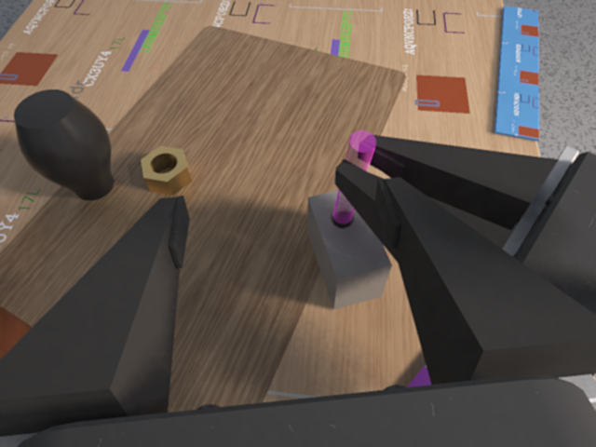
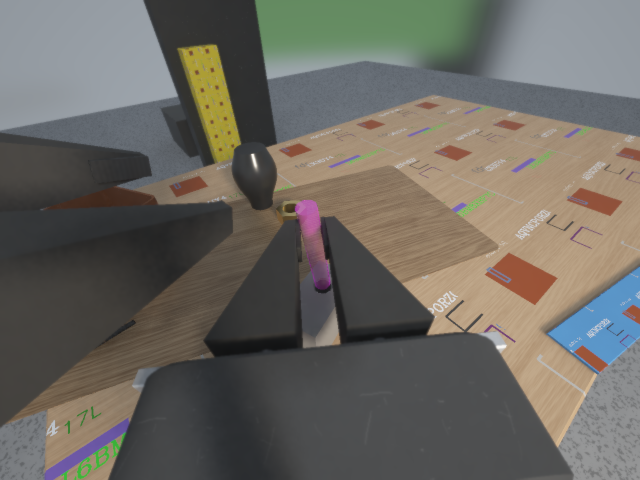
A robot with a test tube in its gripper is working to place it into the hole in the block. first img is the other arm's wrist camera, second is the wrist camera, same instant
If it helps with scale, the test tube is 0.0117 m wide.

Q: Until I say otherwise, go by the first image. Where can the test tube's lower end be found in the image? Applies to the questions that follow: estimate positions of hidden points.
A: (342,215)
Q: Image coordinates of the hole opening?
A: (342,218)
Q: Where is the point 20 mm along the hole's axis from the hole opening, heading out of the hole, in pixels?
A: (344,198)
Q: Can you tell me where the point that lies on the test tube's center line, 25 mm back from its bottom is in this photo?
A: (347,196)
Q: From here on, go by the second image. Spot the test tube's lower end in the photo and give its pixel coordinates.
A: (322,283)
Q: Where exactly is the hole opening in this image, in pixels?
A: (322,285)
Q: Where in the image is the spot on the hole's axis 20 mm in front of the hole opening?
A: (321,267)
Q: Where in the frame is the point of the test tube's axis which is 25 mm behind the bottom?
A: (318,263)
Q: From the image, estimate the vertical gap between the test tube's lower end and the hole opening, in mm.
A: 2.7
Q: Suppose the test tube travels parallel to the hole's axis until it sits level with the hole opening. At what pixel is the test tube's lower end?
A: (322,285)
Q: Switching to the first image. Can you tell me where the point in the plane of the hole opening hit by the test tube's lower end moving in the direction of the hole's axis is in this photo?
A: (342,218)
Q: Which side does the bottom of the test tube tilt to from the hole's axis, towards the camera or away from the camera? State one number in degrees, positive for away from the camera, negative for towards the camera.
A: 8
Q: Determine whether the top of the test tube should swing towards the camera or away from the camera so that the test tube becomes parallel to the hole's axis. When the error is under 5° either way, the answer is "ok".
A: Away
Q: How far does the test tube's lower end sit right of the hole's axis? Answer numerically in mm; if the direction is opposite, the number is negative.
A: -0.1
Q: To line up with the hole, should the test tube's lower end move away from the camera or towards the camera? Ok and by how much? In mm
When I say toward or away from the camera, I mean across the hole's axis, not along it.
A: 0.0 mm
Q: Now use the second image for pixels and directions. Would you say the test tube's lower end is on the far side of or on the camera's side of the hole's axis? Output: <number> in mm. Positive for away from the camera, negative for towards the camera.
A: 0.1
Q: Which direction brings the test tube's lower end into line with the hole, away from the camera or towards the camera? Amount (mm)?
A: 0.1 mm towards
